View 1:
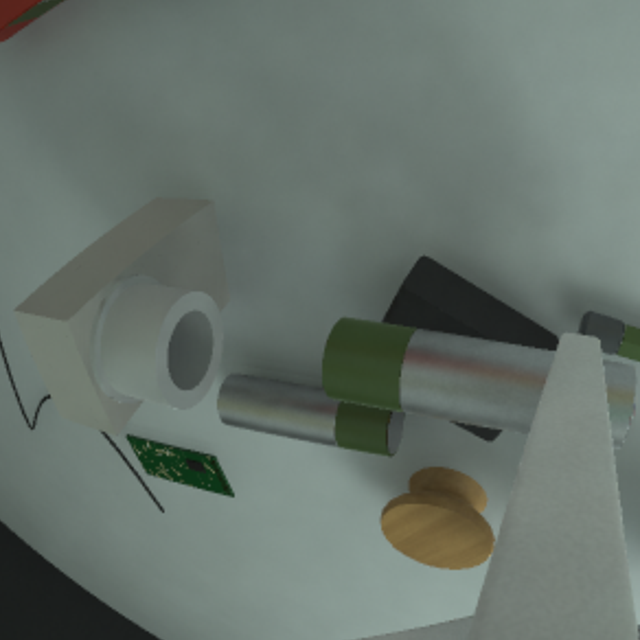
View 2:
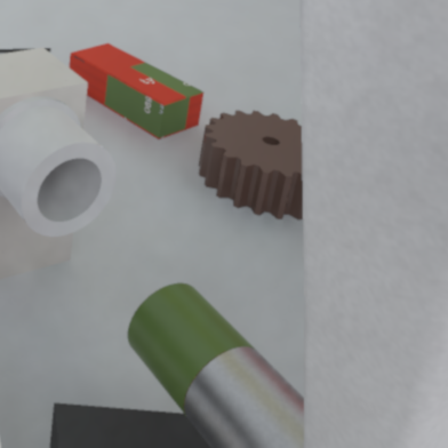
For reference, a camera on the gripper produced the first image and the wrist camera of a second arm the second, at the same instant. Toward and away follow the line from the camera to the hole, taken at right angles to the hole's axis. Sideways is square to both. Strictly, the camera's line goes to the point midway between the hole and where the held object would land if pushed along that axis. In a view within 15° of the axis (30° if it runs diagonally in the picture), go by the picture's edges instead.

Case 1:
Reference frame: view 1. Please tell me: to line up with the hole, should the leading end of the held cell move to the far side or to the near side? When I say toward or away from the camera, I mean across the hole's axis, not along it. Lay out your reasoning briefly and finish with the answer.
View 1: leading end at x=338, y=357, hole at x=191, y=350
View 2: leading end at x=162, y=317, hole at x=69, y=190
Let g be the gap along the axis, d the offset away from view 1's camera, and s the offset downward in view 1
s ≈ -4.4 mm
In view 1 it looks 33.0 mm out along the axis: 0.79 g + 0.61 d + 0.01 s = 33.0
In view 2 it looks -3.9 mm across the axis (right is positive): -0.99 d - 0.15 s = -3.9
Solving: g = 38.3 mm, d = 4.6 mm
So: near side
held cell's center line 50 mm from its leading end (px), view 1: x=558, y=395
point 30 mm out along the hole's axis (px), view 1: x=294, y=370
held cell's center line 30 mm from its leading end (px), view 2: x=273, y=441
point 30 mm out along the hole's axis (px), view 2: x=142, y=268
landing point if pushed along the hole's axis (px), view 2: x=68, y=211
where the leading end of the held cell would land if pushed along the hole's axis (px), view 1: x=205, y=334
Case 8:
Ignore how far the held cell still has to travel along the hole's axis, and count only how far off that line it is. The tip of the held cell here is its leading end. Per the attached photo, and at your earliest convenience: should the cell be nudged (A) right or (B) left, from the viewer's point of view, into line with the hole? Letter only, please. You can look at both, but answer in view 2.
A
